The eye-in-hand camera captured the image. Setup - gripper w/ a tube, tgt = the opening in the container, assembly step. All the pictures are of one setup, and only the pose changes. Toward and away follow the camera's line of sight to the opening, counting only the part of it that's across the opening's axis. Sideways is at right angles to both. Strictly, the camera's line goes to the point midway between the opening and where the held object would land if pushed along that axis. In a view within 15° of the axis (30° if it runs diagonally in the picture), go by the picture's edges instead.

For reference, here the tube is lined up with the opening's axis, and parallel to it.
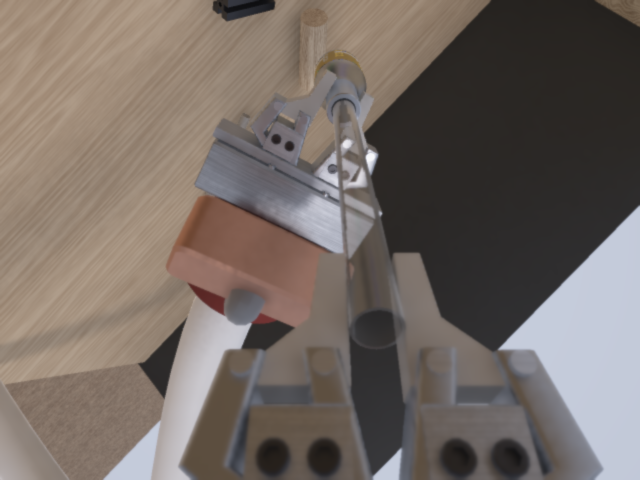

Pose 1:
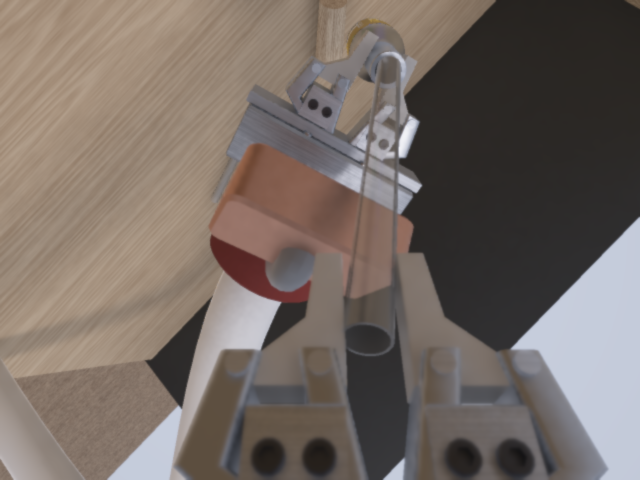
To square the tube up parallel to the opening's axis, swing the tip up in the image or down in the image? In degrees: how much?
down, 10°
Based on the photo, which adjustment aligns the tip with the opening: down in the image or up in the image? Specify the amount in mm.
down, 2 mm
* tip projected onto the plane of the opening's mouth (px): (388,66)

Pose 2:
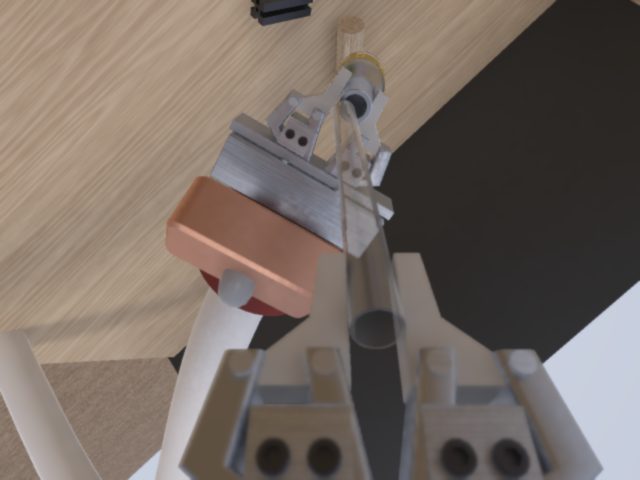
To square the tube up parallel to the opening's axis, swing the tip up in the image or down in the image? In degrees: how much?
down, 2°
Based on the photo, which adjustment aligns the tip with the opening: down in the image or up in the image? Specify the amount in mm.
up, 1 mm
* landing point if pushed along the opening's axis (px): (344,108)

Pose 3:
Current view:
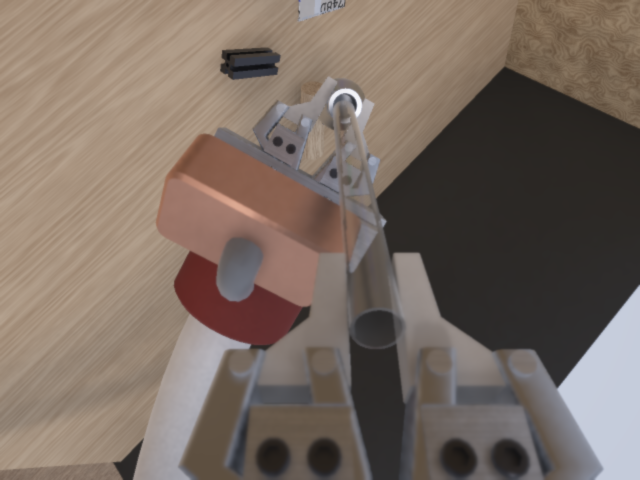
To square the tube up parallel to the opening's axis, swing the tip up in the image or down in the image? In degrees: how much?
down, 14°
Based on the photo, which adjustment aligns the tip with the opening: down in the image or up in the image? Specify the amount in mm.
up, 3 mm
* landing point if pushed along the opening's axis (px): (343,111)

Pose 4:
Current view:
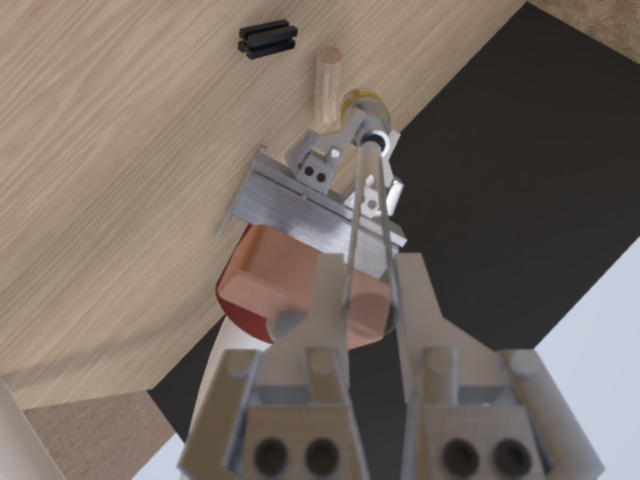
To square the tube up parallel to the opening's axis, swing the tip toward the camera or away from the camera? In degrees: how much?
toward, 7°
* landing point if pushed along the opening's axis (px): (368,145)
